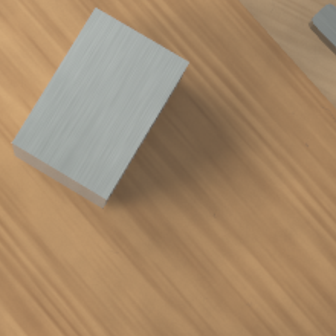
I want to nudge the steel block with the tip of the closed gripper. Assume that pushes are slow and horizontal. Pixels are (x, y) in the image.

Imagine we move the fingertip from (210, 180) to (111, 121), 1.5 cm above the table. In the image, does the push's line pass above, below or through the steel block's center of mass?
Through it

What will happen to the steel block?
It slides along with almost no turn.
